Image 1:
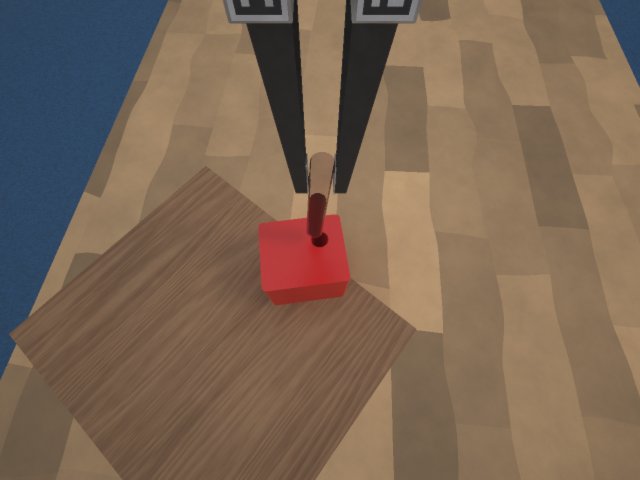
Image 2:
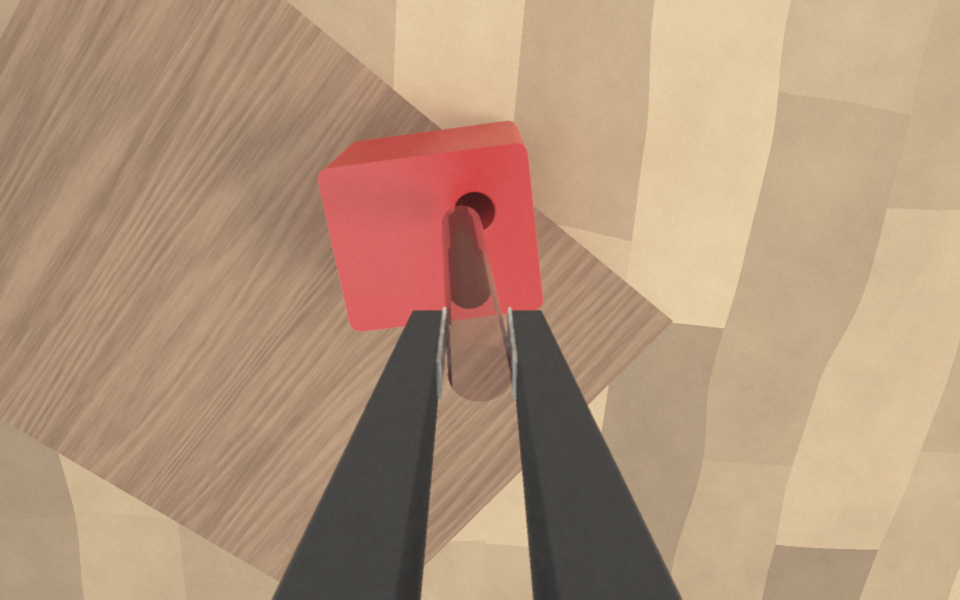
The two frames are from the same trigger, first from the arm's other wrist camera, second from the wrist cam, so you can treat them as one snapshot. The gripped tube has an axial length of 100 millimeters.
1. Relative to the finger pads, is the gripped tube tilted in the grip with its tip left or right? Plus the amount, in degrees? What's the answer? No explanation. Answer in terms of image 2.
left, 4°

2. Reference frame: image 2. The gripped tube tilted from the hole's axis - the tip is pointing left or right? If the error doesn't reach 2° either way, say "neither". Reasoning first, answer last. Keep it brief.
Tip at (461, 224)
50 mm back along its center line: (468, 280)
If it were straight, that would be at (457, 273)
The difference has a component of 11.4 px right
At about 3.64 px/mm, that's 11.4 / 3.64 = 3.1 mm
Its rear end leans asin(3.1 / 50) = 4° that way, so its tip points left
So: left

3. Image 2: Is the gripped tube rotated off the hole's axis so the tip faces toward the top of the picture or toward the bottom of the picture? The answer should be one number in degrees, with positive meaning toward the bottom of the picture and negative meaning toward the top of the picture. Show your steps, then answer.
Tip at (461, 224)
50 mm back along its center line: (468, 280)
If it were straight, that would be at (457, 273)
The difference has a component of 7.9 px toward the bottom of the picture
At about 3.42 px/mm, that's 7.9 / 3.42 = 2.3 mm
Its rear end leans asin(2.3 / 50) = 3° that way, so its tip points toward the top of the picture
So: -3

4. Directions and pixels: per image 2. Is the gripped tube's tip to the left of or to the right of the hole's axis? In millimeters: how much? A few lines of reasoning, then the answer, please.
Tip at (461, 224), hole at (474, 212)
Gap along the axis ≈ 17.0 mm
Pushed straight in, it lands at (462, 212)
Its miss has a component of 12.1 px left
Scale that way ≈ 2.72 px/mm
Offset = 12.1 / 2.72 = 4.4 mm
So: left, 4.4 mm
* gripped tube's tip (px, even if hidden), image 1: (314, 230)
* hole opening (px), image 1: (319, 239)
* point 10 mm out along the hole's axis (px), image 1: (319, 234)
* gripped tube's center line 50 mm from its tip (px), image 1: (317, 204)
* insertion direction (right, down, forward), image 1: [0.00, 0.39, 0.92]
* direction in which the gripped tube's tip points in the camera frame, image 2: [-0.06, -0.41, 0.91]
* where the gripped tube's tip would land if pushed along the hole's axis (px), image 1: (314, 238)

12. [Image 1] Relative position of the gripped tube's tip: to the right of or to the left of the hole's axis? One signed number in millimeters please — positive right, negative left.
-4.4

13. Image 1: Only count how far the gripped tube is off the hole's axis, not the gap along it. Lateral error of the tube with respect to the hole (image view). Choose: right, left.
Left

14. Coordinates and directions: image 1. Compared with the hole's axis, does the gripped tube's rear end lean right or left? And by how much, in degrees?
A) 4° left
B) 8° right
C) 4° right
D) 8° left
C

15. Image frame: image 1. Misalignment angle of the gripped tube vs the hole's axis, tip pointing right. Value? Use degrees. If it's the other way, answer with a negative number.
-4
